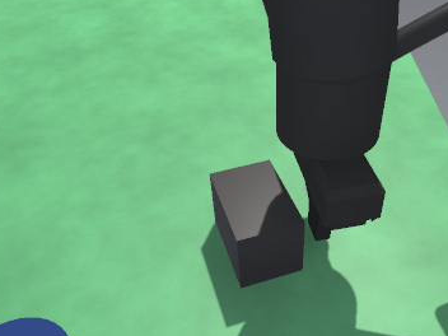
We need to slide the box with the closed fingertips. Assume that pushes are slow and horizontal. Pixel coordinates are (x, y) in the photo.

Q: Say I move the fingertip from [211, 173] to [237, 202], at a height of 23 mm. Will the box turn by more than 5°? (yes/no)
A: no
